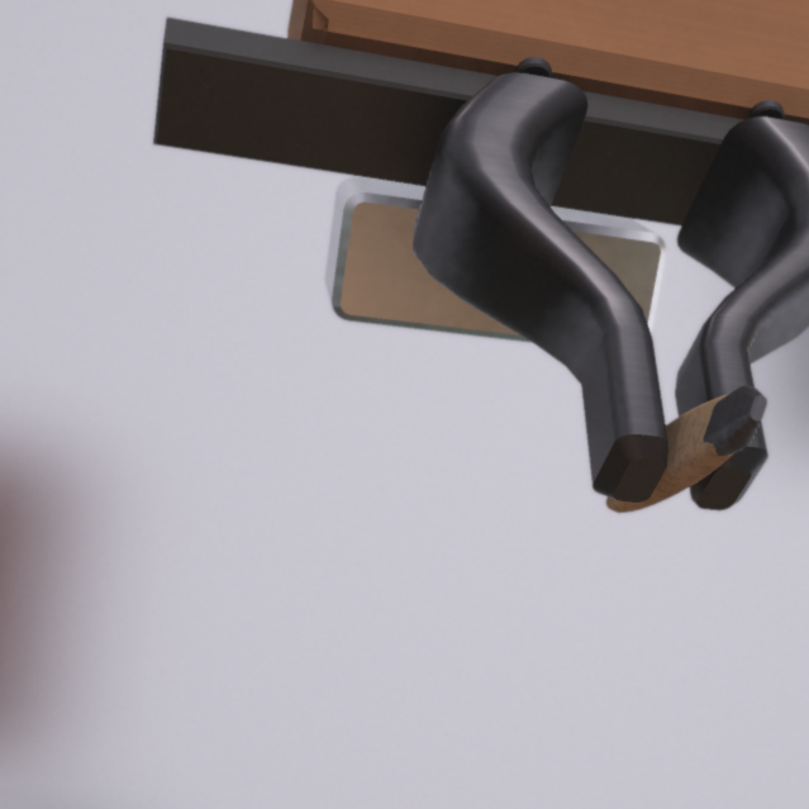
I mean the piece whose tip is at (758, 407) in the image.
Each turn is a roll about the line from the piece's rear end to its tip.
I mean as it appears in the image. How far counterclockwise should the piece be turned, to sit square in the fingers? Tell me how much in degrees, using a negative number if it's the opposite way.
18

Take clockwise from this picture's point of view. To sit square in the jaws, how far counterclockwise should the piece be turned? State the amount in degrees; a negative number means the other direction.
18

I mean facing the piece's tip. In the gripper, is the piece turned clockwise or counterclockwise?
clockwise

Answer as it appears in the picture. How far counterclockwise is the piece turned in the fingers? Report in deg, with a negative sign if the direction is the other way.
-18
